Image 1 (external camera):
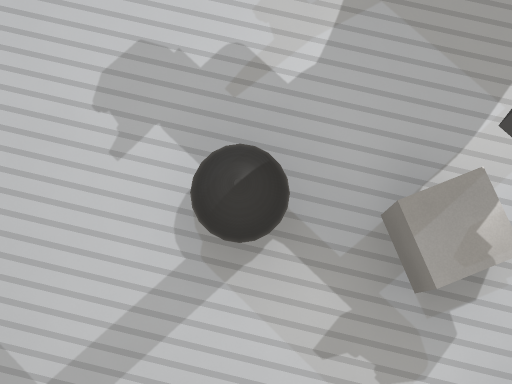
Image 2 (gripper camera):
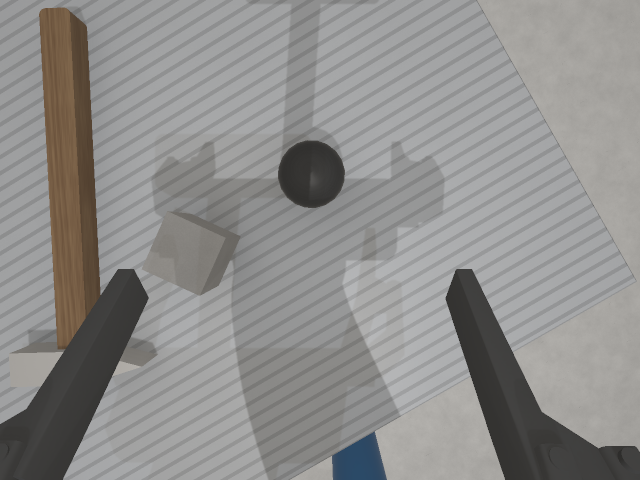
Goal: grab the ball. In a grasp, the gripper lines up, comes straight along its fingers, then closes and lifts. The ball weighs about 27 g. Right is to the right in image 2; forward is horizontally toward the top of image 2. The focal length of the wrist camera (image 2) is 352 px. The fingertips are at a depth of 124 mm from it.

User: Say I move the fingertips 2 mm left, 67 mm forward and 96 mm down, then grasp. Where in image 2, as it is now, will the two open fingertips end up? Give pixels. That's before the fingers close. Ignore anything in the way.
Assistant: (216, 153) and (392, 152)

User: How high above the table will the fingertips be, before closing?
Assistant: 38 mm

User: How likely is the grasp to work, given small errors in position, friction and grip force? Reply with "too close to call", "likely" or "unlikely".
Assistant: too close to call
